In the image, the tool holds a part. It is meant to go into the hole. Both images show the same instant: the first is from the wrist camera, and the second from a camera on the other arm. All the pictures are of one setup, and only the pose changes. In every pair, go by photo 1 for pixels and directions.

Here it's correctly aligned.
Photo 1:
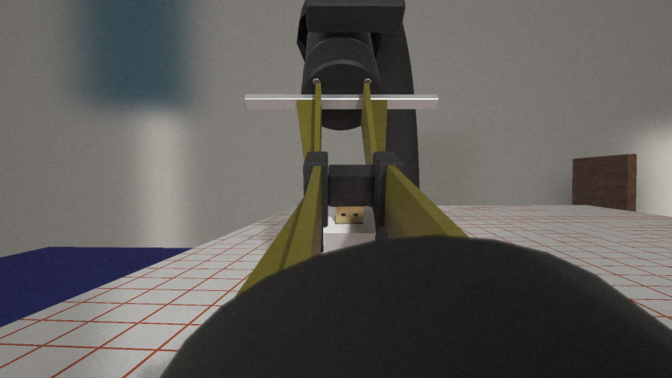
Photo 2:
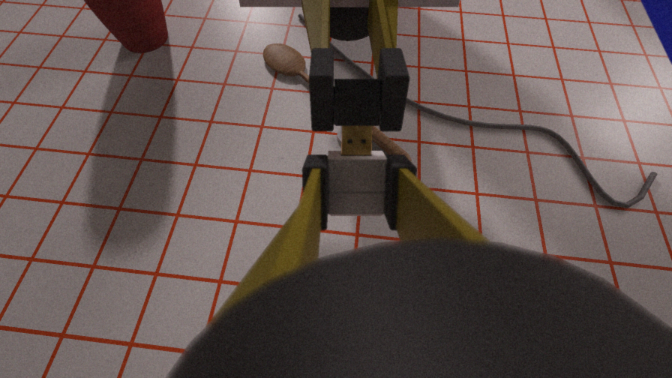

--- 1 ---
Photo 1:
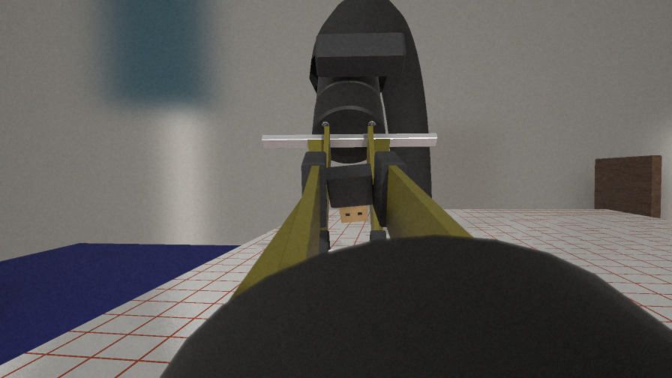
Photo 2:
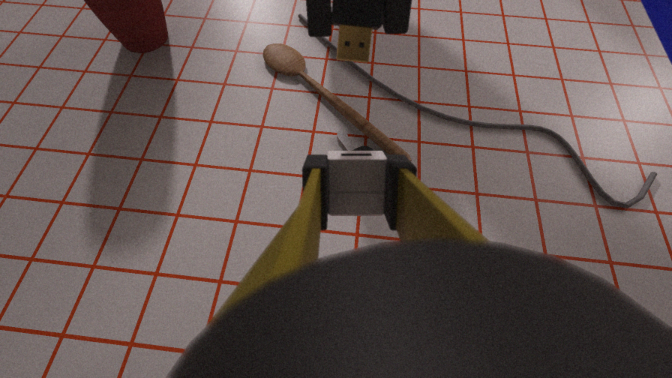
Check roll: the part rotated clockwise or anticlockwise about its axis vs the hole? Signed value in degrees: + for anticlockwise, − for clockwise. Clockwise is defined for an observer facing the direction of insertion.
2

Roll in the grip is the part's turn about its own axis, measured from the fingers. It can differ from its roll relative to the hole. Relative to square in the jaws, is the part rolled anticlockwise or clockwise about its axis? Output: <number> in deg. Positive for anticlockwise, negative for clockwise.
0
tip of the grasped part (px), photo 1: (354, 218)
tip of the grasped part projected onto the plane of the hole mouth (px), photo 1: (353, 263)
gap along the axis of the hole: 35.9 mm

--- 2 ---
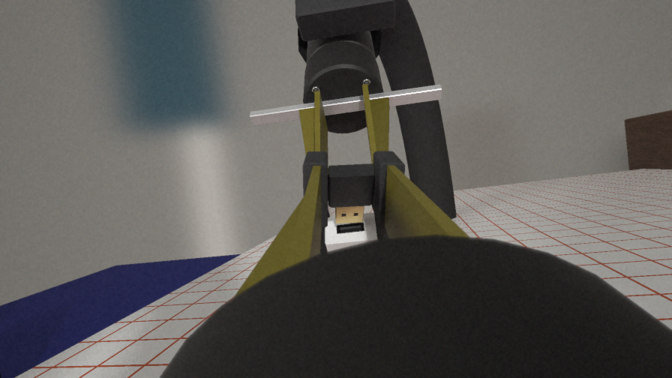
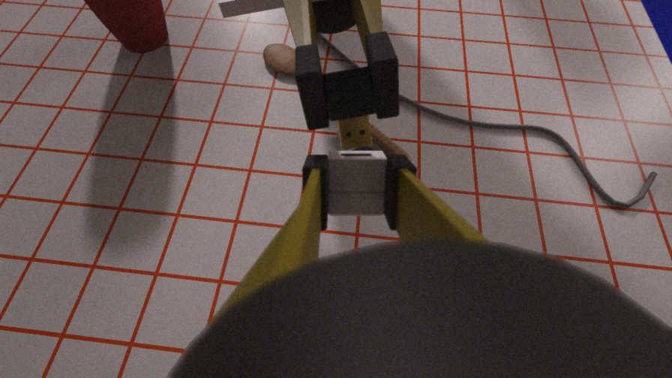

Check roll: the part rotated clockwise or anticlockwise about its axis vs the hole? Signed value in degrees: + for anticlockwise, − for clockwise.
4

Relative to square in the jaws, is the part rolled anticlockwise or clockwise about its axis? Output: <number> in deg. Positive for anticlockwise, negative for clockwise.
4
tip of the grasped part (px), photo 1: (348, 219)
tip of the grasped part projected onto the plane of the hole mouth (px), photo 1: (349, 224)
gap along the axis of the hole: 3.8 mm

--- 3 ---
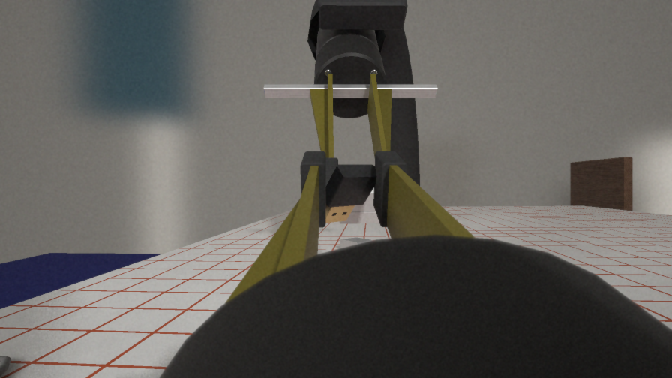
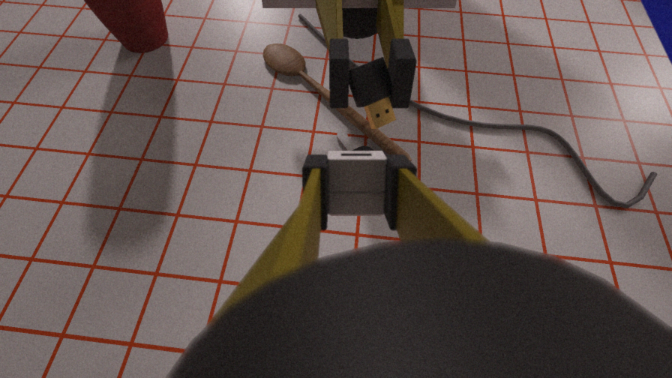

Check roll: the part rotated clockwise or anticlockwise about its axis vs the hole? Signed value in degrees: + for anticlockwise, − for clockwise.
23

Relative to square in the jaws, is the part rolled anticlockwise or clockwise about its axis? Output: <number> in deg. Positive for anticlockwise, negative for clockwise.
23
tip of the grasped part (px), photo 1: (332, 218)
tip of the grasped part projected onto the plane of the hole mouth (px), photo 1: (332, 229)
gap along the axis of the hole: 7.6 mm
